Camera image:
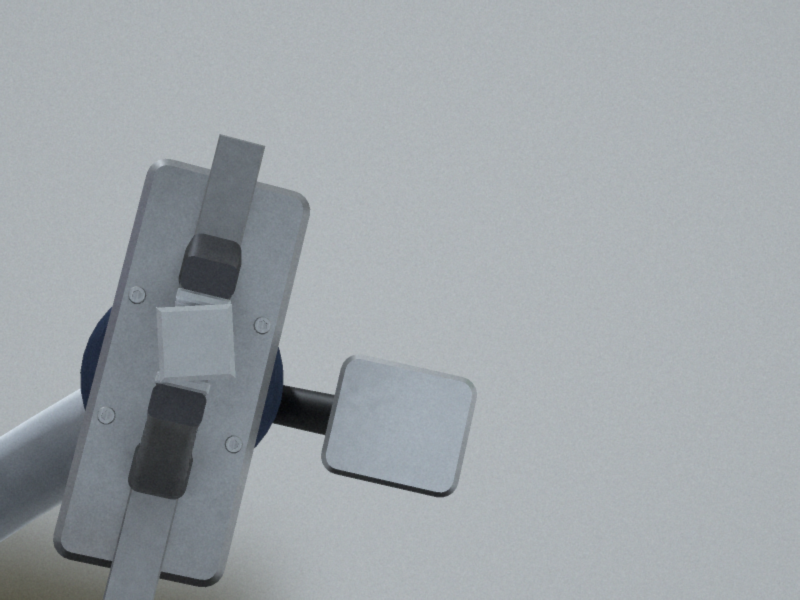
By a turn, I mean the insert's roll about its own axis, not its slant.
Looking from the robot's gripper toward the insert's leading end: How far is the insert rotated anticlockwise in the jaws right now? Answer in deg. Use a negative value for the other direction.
-17
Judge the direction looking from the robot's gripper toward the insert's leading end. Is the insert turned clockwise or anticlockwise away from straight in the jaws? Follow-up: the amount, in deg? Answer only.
17° clockwise
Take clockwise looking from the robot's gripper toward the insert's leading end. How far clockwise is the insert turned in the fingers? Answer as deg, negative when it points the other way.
17
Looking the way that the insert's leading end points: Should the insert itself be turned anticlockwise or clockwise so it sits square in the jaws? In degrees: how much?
17° anticlockwise
